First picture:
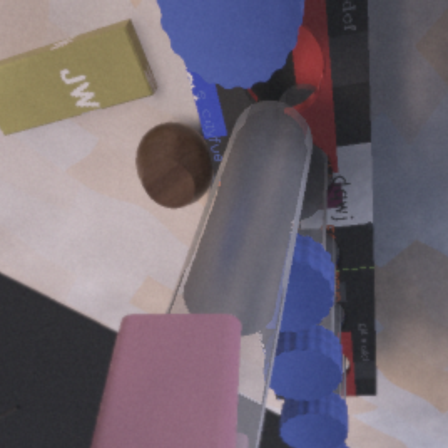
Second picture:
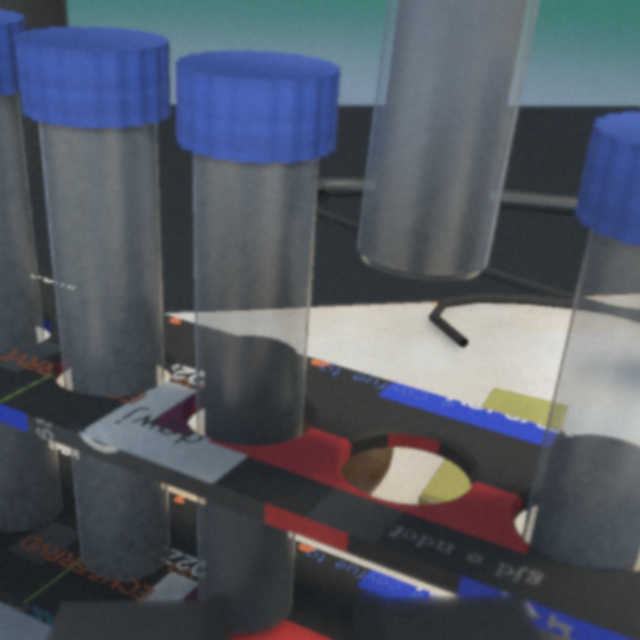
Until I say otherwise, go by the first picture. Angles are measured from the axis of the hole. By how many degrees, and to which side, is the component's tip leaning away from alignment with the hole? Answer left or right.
3.5 degrees, right
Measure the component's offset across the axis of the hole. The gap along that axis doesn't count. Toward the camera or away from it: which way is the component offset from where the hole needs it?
Away
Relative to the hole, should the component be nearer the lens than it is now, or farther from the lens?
Nearer
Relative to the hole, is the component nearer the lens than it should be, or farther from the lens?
Farther
